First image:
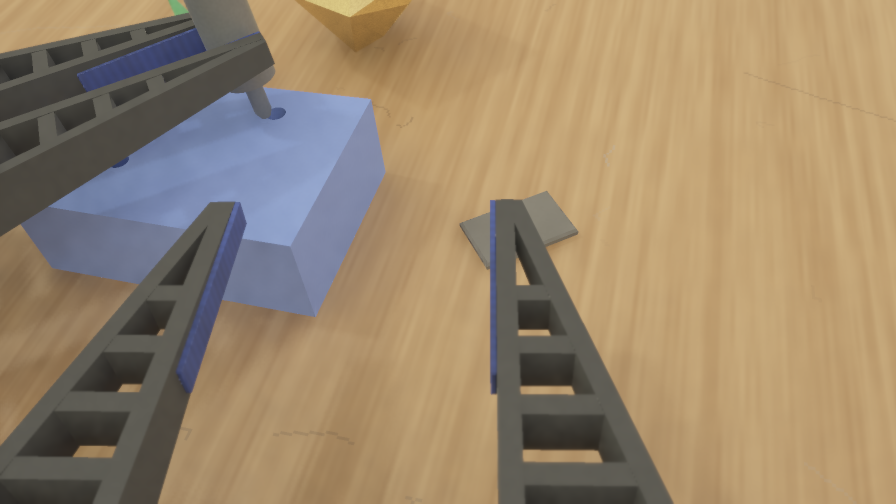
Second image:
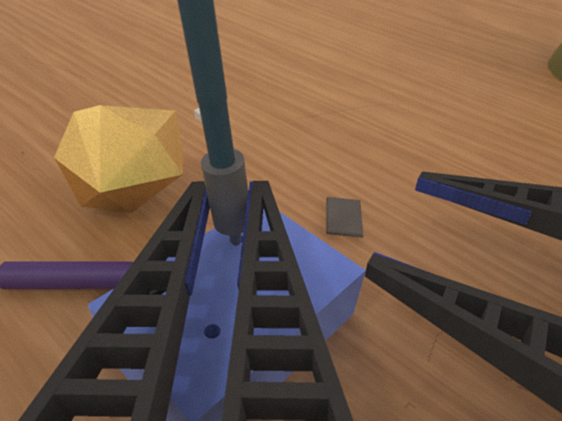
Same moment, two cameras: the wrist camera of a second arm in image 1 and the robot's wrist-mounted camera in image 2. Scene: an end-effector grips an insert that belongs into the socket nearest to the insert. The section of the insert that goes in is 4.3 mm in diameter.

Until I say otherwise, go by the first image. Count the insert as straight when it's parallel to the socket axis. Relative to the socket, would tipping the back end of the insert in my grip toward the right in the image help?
Yes
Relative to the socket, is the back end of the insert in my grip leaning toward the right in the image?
No
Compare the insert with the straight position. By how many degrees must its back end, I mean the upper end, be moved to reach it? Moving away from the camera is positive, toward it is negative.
-6°
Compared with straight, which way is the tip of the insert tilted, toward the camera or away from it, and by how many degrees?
Toward the camera, 6°
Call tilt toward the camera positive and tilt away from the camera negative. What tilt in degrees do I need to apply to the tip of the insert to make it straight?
-6°
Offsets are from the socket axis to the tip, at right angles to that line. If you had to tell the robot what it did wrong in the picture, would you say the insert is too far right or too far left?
I'd say it's too far left.
